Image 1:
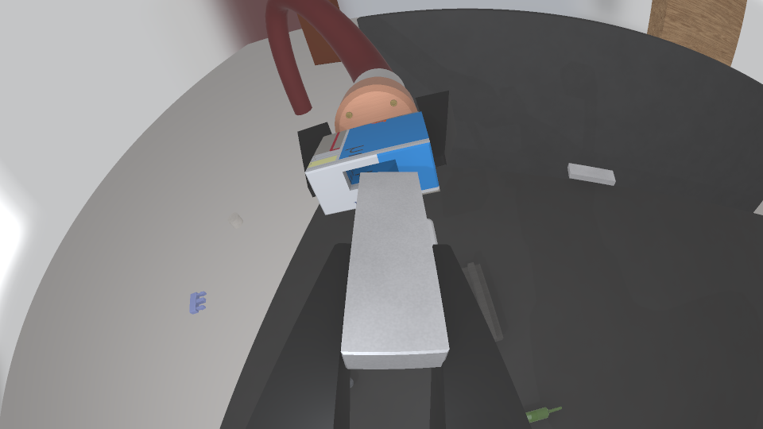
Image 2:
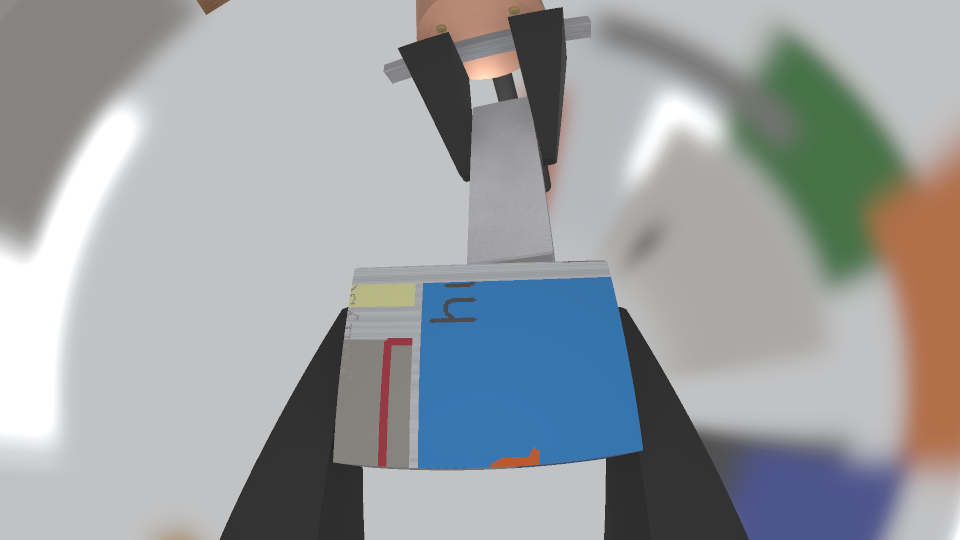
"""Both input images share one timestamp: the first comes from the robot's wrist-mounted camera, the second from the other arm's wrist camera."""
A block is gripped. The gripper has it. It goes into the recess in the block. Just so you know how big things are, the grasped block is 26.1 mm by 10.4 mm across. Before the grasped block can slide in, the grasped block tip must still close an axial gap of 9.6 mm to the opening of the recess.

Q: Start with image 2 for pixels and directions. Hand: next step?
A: Tilt the block's back end 2 deg left, pivoting on its leading end. Twist it 15 deg counterclockwise, as seen from its back end. Move the block 9 mm left and 1 mm to the near side. Then slide it straight in.
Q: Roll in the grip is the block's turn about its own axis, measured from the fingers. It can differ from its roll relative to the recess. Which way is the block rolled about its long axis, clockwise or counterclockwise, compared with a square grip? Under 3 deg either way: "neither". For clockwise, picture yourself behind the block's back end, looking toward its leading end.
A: neither
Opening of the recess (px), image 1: (371,175)
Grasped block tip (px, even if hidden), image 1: (388,181)
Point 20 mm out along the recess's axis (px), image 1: (368,198)
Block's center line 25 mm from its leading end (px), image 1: (390,213)
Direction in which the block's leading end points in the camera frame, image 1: [-0.01, -0.61, 0.79]
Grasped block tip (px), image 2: (512,268)
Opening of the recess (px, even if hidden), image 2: (484,296)
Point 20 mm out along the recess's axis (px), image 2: (481,241)
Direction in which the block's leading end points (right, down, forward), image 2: [0.00, 0.85, -0.53]
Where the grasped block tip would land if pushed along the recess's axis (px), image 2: (515,295)
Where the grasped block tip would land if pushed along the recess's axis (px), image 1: (389,171)
